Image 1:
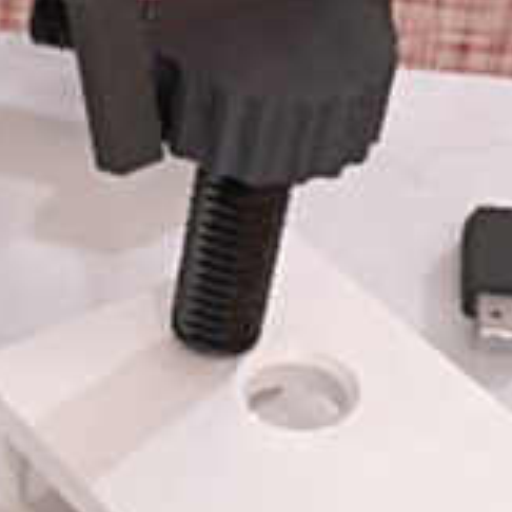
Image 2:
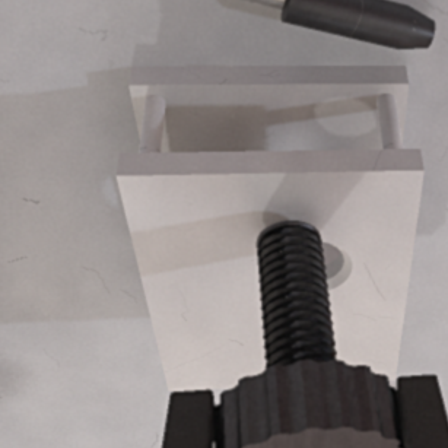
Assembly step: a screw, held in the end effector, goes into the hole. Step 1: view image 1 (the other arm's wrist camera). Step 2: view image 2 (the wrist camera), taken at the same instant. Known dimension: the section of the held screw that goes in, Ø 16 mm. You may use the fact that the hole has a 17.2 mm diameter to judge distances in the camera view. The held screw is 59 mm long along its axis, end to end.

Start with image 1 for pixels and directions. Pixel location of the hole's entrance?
[296, 387]
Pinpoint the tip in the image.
[214, 329]
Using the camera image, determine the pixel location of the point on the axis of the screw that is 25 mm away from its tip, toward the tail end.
[237, 211]
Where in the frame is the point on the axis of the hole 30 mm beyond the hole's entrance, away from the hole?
[315, 242]
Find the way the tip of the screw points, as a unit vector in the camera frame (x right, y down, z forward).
[-0.10, 0.73, 0.68]
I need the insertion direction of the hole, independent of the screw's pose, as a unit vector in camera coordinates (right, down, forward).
[-0.02, 0.74, 0.67]
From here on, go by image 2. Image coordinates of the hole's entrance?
[311, 268]
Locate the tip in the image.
[288, 239]
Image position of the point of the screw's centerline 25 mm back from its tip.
[297, 327]
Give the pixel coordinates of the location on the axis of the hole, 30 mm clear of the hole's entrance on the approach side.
[316, 367]
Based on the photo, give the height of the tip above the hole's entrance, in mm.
3.6
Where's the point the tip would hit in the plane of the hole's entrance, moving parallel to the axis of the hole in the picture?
[288, 228]
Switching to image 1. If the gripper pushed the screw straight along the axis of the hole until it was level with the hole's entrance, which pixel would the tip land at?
[213, 346]
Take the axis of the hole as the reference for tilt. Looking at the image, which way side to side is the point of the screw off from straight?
Left
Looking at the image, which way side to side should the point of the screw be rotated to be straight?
Right
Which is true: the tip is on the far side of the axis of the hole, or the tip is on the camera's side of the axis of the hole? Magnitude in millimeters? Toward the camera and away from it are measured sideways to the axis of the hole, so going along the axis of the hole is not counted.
8.1 mm to the far side
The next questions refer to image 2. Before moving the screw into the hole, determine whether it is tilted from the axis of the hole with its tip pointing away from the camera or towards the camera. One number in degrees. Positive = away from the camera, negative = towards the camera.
-3
